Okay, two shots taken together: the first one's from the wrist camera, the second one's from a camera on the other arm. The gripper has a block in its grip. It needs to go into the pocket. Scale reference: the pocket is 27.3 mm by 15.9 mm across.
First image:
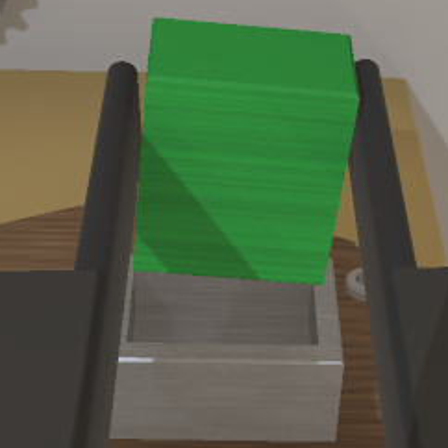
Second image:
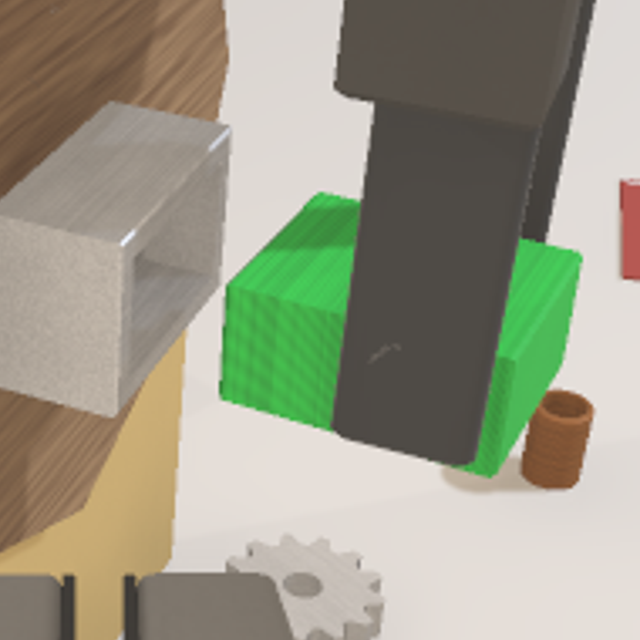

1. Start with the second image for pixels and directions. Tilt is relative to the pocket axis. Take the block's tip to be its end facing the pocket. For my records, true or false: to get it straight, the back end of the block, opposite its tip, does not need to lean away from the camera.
False
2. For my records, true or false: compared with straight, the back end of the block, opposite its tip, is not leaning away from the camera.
True
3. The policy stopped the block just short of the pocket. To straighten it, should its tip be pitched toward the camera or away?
Its tip should be pitched toward the camera.
